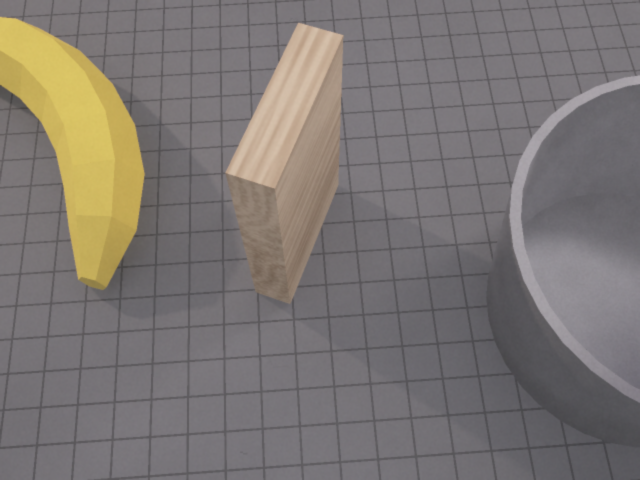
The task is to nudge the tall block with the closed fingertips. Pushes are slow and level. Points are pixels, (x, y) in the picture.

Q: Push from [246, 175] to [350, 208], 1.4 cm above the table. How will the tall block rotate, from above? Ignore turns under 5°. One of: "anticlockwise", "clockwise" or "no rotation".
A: clockwise
